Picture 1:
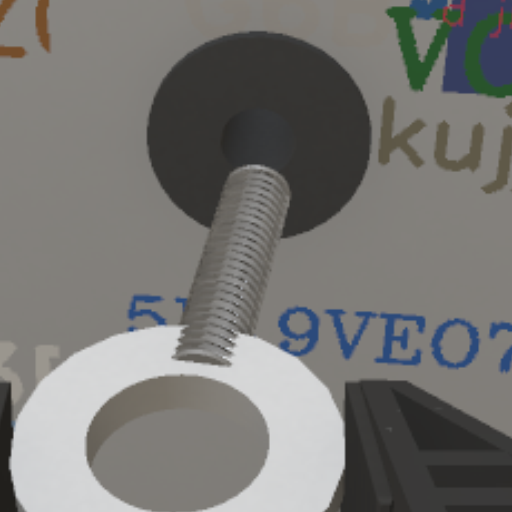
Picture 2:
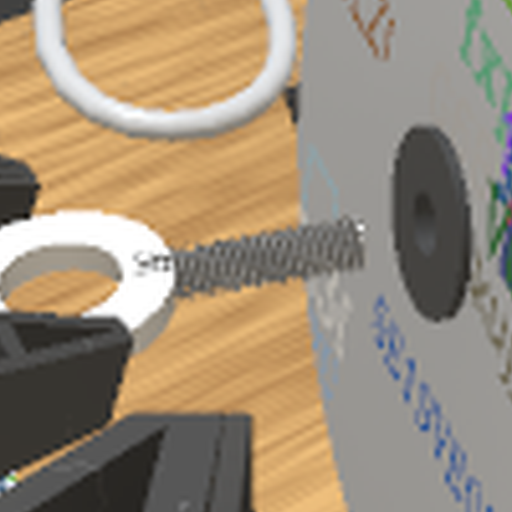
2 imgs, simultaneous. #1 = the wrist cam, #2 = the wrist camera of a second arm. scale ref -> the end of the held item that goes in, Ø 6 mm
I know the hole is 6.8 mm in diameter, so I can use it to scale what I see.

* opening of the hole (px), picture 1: (257, 142)
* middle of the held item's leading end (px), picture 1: (258, 190)
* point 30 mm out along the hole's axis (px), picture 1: (231, 320)
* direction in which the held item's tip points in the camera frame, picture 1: [0.22, -0.62, 0.75]
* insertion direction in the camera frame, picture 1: [0.11, -0.48, 0.87]
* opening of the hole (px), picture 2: (424, 223)
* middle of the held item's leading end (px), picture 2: (361, 242)
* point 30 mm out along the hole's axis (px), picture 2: (144, 248)
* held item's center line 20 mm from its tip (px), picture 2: (169, 275)
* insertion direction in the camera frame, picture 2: [0.94, -0.07, 0.34]
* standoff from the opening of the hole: 7.0 mm
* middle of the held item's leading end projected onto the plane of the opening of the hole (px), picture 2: (424, 236)
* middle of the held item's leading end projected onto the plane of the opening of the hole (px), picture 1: (263, 155)

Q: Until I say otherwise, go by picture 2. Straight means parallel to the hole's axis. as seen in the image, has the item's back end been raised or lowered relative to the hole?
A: it's been lowered.

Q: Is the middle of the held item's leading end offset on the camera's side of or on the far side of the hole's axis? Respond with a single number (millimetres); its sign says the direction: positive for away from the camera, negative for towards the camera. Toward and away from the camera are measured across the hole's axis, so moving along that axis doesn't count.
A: 0.3

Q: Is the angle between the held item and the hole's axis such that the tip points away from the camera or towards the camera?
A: towards

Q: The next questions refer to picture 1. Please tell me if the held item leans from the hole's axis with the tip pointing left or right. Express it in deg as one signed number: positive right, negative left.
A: 5.4

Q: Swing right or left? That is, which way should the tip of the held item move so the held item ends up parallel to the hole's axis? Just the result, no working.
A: left
